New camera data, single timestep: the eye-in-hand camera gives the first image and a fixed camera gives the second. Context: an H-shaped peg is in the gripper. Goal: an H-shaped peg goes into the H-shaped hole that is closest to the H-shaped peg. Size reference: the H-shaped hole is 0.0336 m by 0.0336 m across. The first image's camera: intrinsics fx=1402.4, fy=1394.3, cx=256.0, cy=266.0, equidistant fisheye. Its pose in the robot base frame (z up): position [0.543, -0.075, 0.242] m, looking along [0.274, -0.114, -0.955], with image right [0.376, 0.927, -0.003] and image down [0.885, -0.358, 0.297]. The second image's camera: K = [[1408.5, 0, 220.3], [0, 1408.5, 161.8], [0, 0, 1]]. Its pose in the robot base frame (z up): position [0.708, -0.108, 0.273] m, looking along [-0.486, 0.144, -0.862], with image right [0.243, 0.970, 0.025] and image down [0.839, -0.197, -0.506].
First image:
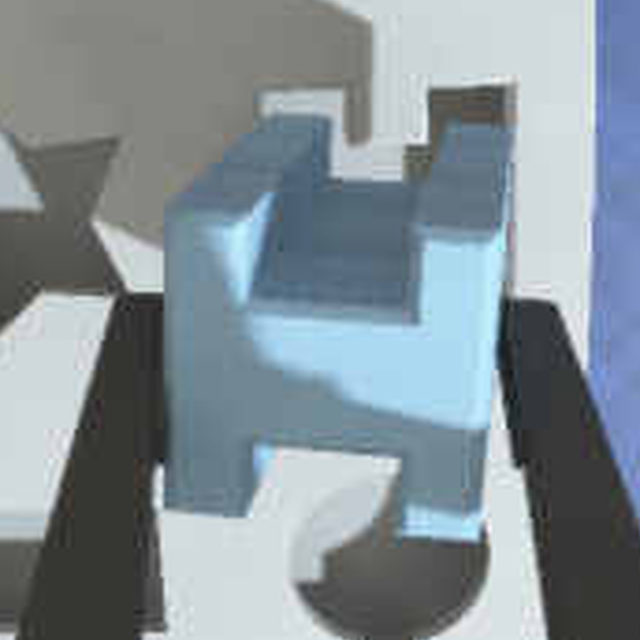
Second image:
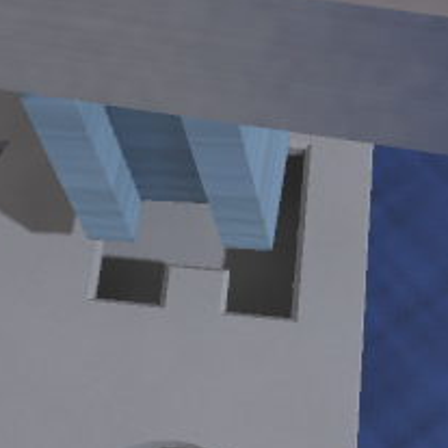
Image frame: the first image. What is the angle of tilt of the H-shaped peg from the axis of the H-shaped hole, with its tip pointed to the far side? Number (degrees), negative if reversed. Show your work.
Tip at (386, 234)
50 mm back along its center line: (330, 366)
If it were straight, that would be at (432, 381)
The difference has a component of 41.0 px to the near side
At about 9.87 px/mm, that's 41.0 / 9.87 = 4.2 mm
Its rear end leans asin(4.2 / 50) = 5° that way, so its tip points to the far side
Answer: 5
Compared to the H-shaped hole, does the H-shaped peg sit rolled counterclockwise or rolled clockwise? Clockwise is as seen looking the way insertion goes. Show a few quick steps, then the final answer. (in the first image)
Across its tip, its midline runs from (278, 227) to (496, 242)
Matched to the H-shaped hole, that would run from (278, 232) to (496, 236)
So it's rolled about 3° clockwise
Answer: clockwise
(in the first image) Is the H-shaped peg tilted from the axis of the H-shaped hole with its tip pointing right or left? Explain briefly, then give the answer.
Tip at (386, 234)
50 mm back along its center line: (330, 366)
If it were straight, that would be at (432, 381)
The difference has a component of 92.7 px left
At about 10.7 px/mm, that's 92.7 / 10.7 = 8.7 mm
Its rear end leans asin(8.7 / 50) = 10° that way, so its tip points right
Answer: right
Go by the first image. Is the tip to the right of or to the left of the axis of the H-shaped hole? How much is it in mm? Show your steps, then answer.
Tip at (386, 234), H-shaped hole at (388, 209)
Gap along the axis ≈ 15.5 mm
Pushed straight in, it lands at (377, 203)
Its miss has a component of 9.1 px left
Scale that way ≈ 7.24 px/mm
Offset = 9.1 / 7.24 = 1.3 mm
Answer: left, 1.3 mm
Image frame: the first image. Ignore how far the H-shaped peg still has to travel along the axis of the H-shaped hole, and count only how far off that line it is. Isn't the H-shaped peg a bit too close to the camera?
Yes
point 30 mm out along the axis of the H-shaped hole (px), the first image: (410, 274)
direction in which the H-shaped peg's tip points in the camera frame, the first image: [0.19, -0.27, 0.94]
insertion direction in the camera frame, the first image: [0.00, -0.30, 0.95]
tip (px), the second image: (195, 168)
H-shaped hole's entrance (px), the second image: (203, 218)
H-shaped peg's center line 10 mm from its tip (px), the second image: (184, 135)
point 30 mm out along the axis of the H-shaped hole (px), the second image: (205, 127)
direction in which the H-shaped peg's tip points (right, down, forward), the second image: [0.16, 0.54, 0.83]
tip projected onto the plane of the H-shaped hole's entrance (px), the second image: (194, 213)
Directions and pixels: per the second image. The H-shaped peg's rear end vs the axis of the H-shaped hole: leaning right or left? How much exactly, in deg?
left, 11 deg
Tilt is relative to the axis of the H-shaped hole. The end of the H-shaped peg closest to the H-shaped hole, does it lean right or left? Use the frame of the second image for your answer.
It leans right.
